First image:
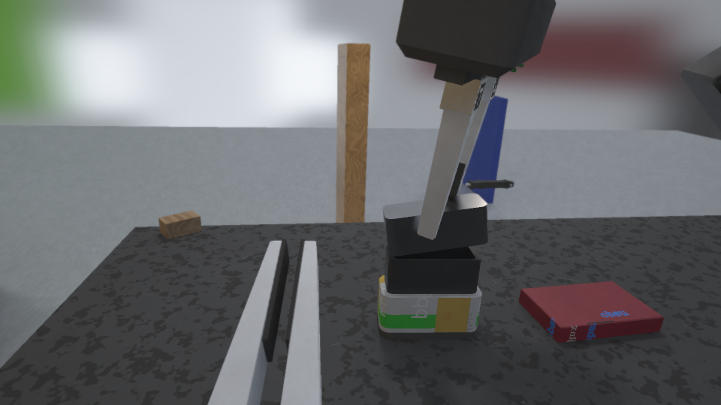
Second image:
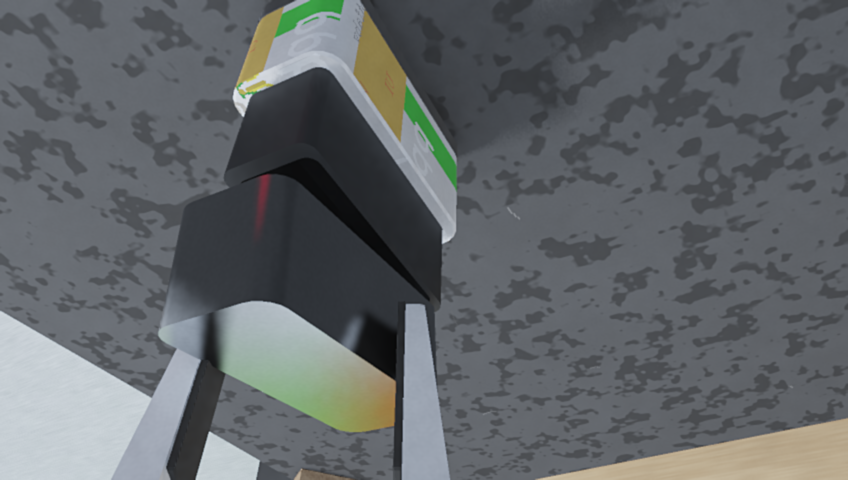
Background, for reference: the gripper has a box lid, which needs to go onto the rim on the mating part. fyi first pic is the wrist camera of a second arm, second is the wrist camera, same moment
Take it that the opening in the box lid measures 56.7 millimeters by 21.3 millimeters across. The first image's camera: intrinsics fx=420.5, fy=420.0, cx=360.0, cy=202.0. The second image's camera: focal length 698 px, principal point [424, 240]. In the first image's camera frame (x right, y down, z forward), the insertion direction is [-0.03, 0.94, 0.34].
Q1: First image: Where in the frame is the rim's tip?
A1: [432, 252]
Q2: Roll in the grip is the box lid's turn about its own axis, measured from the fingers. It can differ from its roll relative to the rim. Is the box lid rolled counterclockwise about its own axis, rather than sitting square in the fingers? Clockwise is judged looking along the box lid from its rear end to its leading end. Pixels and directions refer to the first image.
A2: yes
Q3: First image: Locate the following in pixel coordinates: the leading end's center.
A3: [435, 242]
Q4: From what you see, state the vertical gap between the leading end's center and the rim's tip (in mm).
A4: 5.6 mm
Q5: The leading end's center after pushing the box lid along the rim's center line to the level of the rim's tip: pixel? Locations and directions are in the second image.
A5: [327, 246]
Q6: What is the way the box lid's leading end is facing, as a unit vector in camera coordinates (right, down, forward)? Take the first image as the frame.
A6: [0.13, 0.93, 0.33]
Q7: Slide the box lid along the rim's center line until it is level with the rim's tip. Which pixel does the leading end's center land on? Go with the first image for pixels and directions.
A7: [435, 250]
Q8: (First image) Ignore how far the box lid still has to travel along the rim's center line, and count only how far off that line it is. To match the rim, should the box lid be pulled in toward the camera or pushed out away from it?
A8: Pulled in
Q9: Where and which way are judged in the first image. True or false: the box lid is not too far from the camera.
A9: False
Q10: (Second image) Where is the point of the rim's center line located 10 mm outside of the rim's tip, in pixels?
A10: [336, 286]
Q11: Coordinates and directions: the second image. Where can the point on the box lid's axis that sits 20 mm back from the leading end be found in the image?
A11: [317, 358]
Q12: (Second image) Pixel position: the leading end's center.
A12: [323, 267]
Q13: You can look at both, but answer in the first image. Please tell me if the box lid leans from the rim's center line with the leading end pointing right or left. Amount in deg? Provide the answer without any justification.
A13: right, 9°
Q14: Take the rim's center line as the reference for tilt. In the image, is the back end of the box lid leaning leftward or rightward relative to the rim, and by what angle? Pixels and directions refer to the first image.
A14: Leftward, 9°
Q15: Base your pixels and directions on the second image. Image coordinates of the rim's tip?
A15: [342, 248]
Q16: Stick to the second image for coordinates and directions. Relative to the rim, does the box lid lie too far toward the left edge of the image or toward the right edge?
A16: It lies too far toward the left edge.
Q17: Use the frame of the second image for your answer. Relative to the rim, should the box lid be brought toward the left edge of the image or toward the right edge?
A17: It should be brought toward the right edge.
